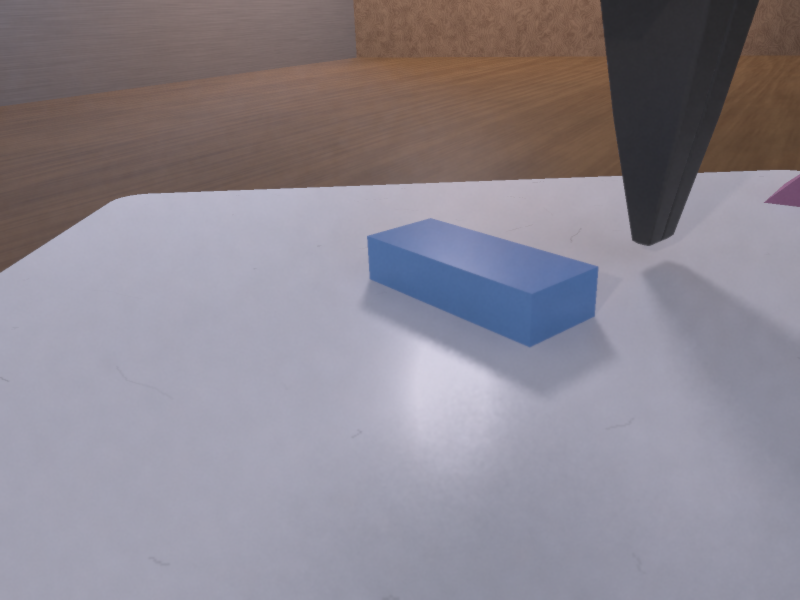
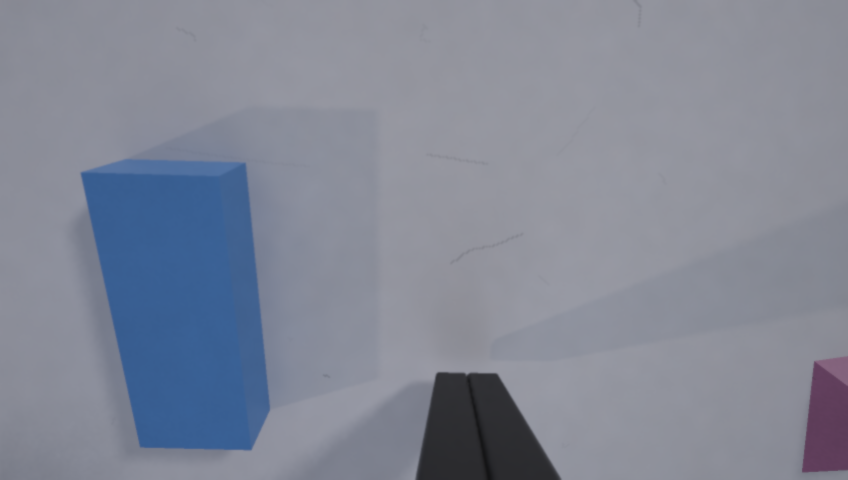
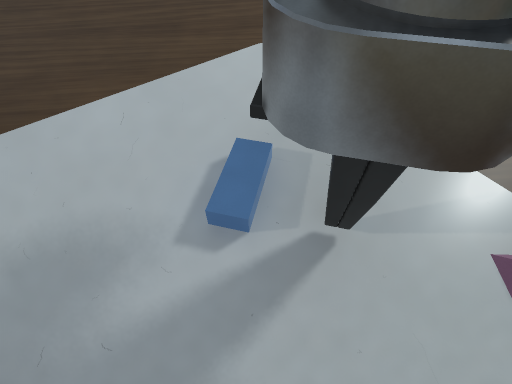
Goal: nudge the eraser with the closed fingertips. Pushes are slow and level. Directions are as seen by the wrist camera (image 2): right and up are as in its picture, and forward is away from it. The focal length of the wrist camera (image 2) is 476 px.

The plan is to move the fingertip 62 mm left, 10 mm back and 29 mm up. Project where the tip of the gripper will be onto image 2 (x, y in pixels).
[163, 253]

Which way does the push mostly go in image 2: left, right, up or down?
left

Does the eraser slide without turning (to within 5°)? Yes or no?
No

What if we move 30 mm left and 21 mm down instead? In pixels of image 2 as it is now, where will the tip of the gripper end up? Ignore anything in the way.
[333, 475]

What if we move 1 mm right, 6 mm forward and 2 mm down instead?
[469, 381]
